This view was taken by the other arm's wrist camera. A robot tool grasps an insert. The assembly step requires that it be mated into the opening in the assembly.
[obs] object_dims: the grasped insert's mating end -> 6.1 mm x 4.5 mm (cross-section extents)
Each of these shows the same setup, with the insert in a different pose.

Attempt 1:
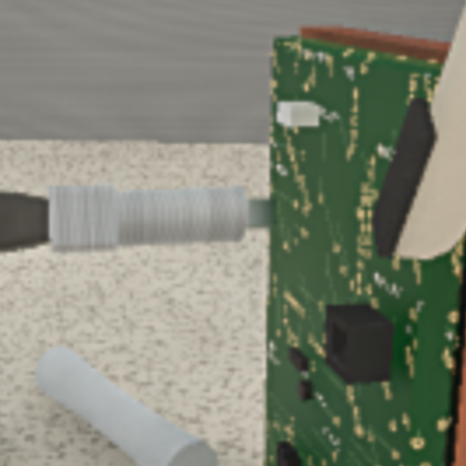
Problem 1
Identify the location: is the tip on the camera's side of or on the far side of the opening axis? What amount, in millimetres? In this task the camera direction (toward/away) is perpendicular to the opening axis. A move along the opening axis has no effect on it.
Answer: far side, 17.6 mm

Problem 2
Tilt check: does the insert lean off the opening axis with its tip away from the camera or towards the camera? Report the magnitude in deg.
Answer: towards, 6°

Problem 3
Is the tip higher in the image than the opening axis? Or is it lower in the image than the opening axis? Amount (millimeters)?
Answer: higher, 21.7 mm

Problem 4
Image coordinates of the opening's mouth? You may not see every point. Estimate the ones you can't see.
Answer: [336, 344]

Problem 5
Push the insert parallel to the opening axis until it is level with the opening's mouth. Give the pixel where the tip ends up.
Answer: [292, 212]

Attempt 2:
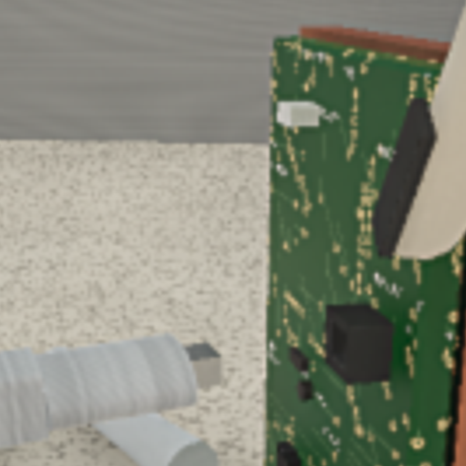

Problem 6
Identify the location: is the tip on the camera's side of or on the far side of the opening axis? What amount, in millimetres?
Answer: camera's side, 4.2 mm

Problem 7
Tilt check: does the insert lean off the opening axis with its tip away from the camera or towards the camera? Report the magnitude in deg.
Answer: away, 4°

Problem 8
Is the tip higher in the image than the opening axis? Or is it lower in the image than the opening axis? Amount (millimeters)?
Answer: lower, 1.3 mm

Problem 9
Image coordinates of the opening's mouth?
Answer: [336, 344]

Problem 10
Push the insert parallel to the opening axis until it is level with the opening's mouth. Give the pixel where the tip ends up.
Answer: [346, 351]

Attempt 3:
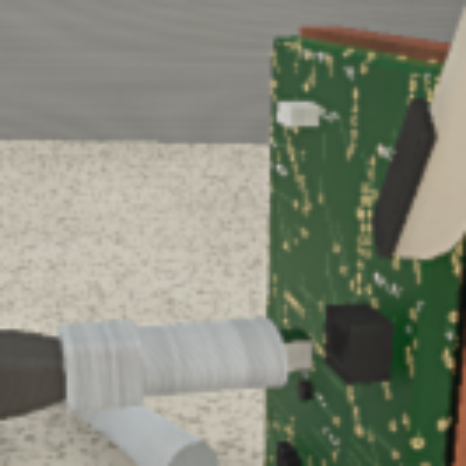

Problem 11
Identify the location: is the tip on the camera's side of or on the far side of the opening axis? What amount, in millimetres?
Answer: far side, 0.1 mm

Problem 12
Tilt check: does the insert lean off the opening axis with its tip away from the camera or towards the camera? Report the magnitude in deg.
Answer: 0°

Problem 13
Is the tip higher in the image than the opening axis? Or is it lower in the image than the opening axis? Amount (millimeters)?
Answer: lower, 0.2 mm

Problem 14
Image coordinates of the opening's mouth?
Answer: [336, 344]

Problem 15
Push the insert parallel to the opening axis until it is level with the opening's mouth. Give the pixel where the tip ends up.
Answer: [336, 345]

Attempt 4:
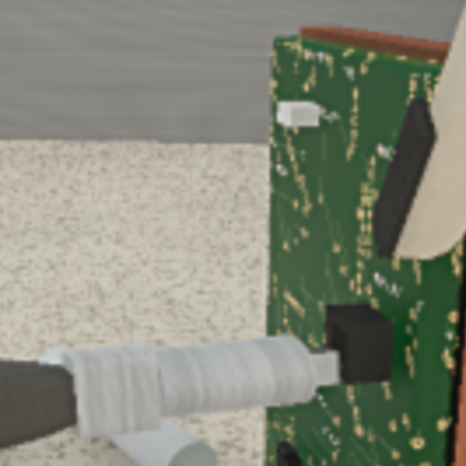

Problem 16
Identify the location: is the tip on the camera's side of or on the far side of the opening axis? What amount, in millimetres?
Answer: camera's side, 11.3 mm

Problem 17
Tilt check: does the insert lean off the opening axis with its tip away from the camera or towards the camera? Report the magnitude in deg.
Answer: away, 4°

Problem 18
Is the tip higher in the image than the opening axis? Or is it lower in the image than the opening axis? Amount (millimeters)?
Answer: lower, 2.8 mm

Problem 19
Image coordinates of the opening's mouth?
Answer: [336, 344]

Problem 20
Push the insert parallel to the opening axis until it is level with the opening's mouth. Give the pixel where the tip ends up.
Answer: [365, 361]

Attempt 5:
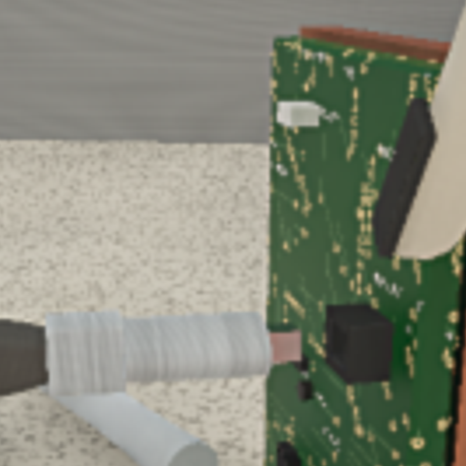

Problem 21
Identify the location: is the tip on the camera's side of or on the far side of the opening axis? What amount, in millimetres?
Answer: camera's side, 1.5 mm

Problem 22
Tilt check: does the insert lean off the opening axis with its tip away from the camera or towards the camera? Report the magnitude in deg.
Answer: towards, 5°

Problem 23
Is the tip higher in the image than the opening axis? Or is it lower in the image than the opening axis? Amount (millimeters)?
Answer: higher, 1.0 mm

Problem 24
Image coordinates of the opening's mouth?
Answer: [336, 344]

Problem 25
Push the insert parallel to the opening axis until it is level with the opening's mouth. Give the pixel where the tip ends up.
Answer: [339, 337]

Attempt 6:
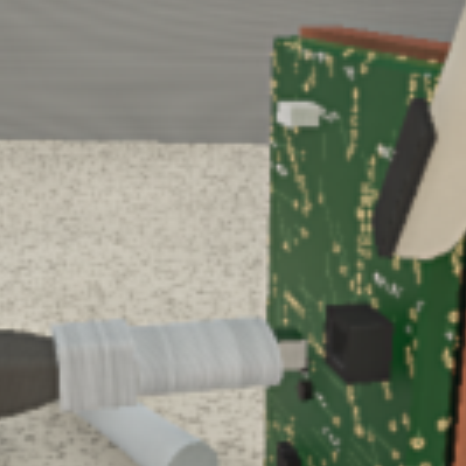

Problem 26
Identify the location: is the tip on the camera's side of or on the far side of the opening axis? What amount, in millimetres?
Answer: 0.0 mm

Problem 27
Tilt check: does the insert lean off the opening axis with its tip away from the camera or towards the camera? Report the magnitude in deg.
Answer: 0°

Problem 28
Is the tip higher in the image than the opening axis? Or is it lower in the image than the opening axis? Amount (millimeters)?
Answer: 0.0 mm

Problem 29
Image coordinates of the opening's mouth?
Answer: [336, 344]

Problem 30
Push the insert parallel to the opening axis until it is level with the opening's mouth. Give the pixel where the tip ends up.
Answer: [336, 344]

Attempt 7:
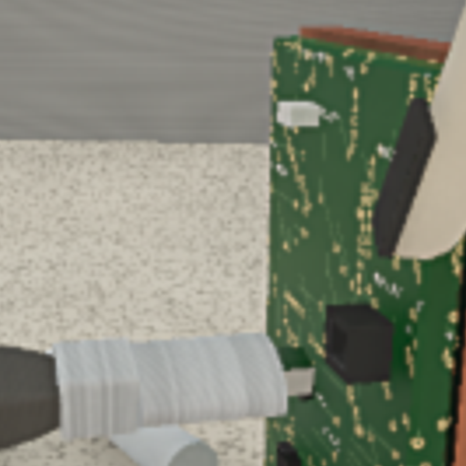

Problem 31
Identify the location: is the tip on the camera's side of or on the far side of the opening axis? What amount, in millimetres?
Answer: camera's side, 3.6 mm

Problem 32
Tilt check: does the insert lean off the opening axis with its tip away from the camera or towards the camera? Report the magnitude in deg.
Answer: 0°

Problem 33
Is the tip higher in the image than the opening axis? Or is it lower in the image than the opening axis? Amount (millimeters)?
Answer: lower, 3.4 mm

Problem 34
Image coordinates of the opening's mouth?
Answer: [336, 344]

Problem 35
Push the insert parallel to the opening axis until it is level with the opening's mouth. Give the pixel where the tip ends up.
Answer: [346, 366]

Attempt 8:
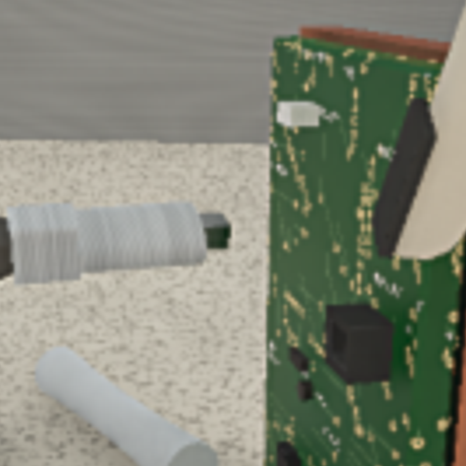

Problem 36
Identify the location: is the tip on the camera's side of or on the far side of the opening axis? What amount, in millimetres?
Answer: far side, 23.7 mm

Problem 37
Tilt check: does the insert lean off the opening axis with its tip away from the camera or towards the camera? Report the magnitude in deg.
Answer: 0°

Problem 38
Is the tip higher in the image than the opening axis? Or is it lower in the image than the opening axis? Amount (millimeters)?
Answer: higher, 19.9 mm

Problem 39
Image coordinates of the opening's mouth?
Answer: [336, 344]

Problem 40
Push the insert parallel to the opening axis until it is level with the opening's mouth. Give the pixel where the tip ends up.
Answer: [282, 226]
